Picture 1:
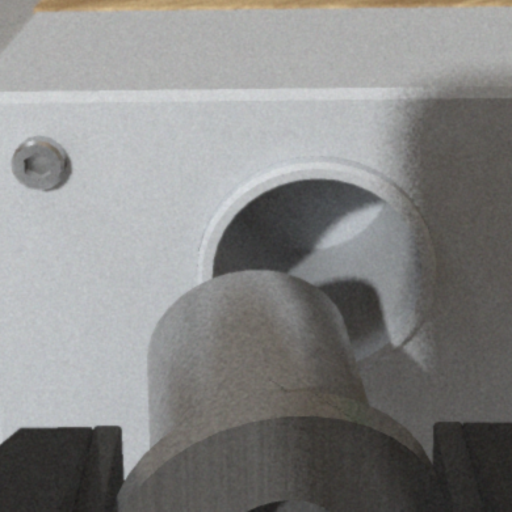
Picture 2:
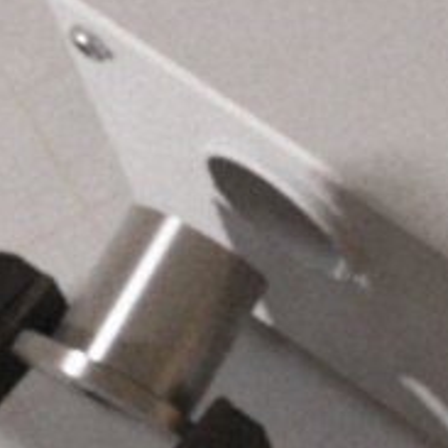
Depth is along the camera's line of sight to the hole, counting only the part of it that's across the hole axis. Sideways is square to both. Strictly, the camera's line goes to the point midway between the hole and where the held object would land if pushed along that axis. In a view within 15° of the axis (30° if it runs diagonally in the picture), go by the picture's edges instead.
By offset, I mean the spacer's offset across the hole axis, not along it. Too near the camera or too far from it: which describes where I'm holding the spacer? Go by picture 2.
Too far from it.

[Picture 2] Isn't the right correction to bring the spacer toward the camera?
Yes

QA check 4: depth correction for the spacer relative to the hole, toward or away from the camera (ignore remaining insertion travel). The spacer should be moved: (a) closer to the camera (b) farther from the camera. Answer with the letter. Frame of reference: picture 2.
a

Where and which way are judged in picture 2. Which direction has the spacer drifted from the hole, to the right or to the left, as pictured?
It has drifted to the left.

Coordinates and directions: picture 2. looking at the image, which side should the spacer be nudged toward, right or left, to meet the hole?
right

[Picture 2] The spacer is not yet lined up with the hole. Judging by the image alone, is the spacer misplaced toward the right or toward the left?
Toward the left

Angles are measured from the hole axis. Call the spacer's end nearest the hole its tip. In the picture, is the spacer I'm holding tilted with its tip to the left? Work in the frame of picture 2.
Yes

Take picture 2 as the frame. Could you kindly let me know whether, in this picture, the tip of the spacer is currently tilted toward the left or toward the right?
The tip is tilted toward the left.

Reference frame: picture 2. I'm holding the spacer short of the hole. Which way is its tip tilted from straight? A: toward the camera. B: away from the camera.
A
